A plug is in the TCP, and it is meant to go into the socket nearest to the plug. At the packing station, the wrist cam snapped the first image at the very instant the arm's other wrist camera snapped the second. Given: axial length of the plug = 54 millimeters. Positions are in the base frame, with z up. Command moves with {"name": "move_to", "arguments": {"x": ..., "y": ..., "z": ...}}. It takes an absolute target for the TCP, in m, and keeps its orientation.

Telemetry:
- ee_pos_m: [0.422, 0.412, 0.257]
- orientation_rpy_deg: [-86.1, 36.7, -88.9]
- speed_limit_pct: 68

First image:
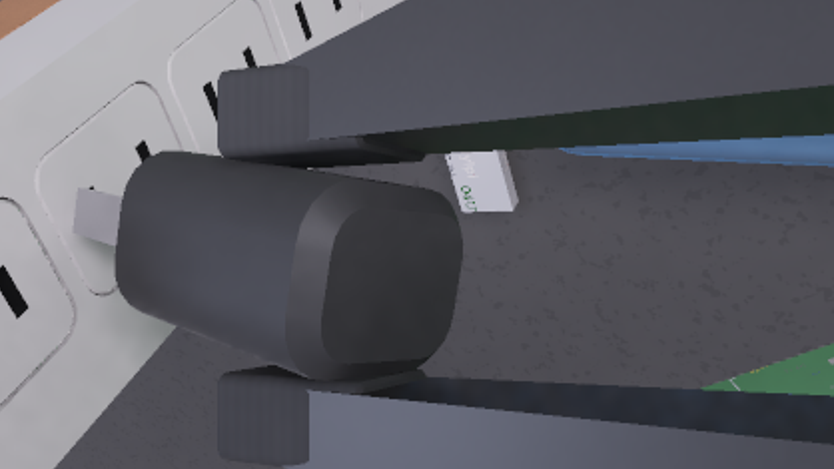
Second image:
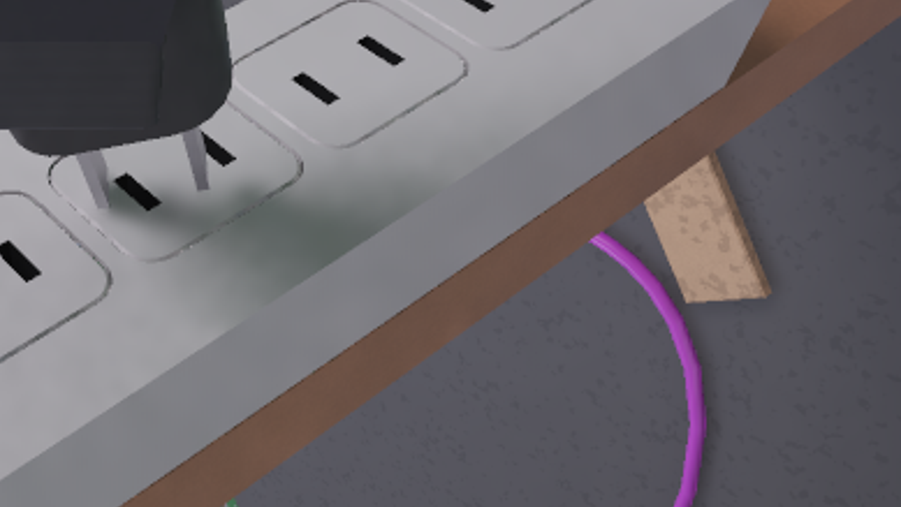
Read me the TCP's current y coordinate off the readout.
0.412 m
